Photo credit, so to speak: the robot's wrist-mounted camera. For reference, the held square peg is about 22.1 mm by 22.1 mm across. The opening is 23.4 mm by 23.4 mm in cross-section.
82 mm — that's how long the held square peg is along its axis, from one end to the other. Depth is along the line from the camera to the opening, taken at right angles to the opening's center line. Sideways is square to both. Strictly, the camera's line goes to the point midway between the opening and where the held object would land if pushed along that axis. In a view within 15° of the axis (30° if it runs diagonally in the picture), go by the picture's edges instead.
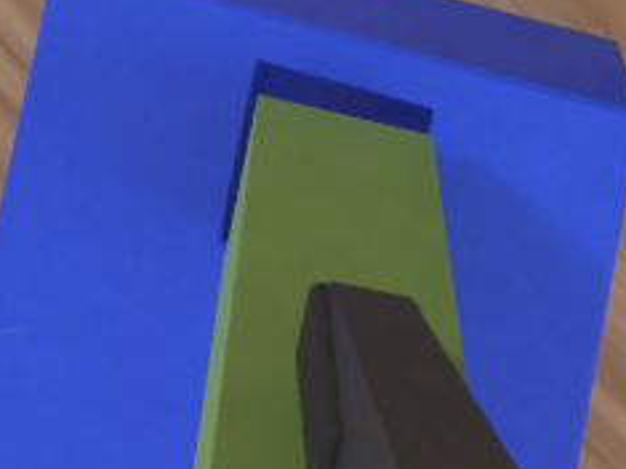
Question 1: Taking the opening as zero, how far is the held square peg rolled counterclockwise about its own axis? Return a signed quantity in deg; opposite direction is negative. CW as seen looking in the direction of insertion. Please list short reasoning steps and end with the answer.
Across its tip, its midline runs from [241, 179] to [414, 221]
Matched to the opening, that would run from [241, 179] to [414, 220]
So it's rolled about 0°
Answer: 0

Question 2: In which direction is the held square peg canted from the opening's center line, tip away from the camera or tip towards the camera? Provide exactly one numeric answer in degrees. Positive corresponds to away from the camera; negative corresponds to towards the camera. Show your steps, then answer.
Tip at [327, 200]
10 mm back along its center line: [326, 240]
If it were straight, that would be at [317, 225]
The difference has a component of 9.8 px away from the camera
At about 8.6 px/mm, that's 9.8 / 8.6 = 1.1 mm
Its back end leans asin(1.1 / 10) = 6° that way, so its tip points towards the camera
Answer: -6

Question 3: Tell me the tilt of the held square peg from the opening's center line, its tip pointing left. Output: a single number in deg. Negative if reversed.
9

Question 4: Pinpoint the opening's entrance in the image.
[325, 176]

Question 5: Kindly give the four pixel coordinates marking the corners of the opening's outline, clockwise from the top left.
[257, 61], [433, 110], [396, 296], [220, 242]

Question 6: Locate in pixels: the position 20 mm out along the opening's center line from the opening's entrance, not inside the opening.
[306, 226]

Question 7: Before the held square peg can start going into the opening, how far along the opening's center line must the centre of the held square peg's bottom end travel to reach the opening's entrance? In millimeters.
5.9 mm

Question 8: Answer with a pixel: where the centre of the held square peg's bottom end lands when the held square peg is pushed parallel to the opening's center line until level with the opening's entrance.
[332, 186]
